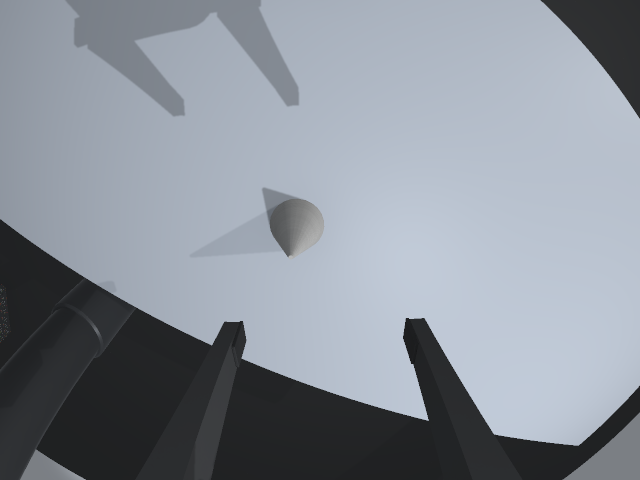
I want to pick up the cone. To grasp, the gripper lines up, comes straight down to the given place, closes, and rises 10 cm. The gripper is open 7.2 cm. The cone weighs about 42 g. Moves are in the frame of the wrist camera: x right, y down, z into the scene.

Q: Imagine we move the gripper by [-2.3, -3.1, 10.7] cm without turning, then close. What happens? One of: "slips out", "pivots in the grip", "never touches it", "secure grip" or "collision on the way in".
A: secure grip
